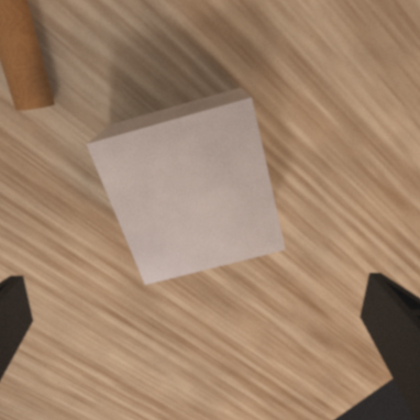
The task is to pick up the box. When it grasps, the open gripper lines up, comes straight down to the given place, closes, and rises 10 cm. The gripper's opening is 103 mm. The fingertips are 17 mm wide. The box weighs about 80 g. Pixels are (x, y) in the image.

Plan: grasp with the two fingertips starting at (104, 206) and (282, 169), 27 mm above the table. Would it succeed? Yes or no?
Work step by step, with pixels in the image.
Way in: clear.
The fingers overlap it by 20 mm from their tips.
Width at the pads: 81 mm
Once gripped, the pads press on it head-on.
Weight: about 80 g
Center of mass: (193, 184), 1 mm horizontally from the middle of where it's gripped
The pads can hold that.
Answer: Yes
